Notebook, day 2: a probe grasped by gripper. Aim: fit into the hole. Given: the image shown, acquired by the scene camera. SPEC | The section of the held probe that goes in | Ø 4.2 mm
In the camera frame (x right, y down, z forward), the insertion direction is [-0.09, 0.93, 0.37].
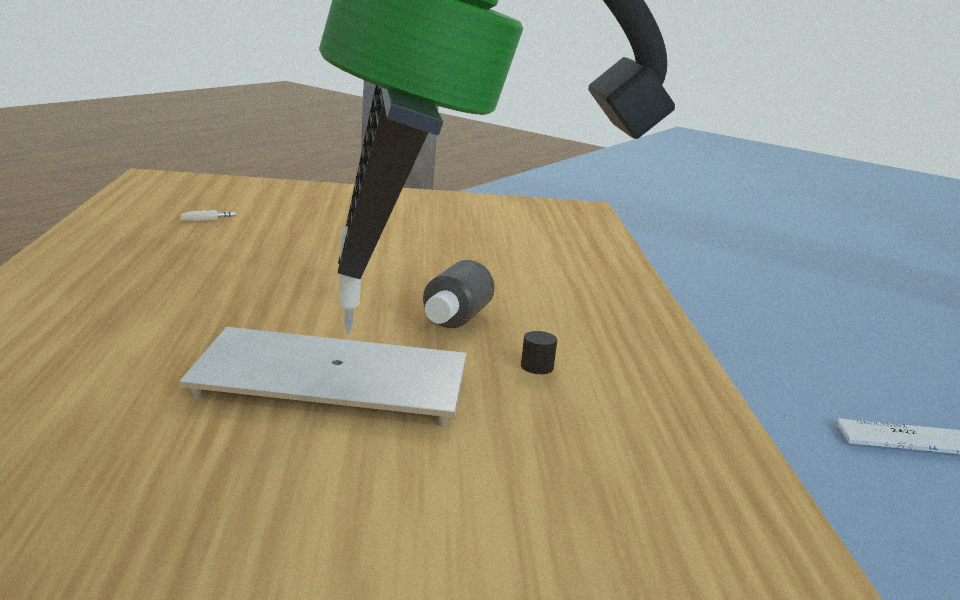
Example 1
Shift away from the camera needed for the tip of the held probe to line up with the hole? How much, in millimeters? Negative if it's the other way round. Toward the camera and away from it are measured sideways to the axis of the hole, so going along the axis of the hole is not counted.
-7.0
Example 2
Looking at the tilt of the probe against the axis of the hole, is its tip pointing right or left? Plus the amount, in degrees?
0°
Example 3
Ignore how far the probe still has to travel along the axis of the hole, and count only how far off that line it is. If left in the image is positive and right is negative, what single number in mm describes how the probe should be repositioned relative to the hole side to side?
+4.7 mm
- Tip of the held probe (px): [348, 334]
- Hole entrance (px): [337, 362]
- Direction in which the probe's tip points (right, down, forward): [-0.09, 0.93, 0.37]
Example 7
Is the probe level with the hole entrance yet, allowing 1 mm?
No
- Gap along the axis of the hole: 11.8 mm
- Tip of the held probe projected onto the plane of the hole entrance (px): [347, 356]
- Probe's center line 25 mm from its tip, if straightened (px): [349, 286]
